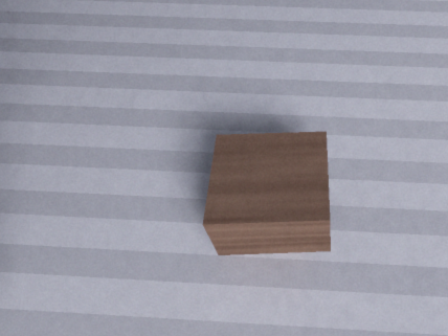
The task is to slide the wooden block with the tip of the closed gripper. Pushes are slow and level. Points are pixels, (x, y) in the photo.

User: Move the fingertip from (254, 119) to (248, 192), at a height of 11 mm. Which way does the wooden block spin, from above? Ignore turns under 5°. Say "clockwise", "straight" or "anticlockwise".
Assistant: anticlockwise
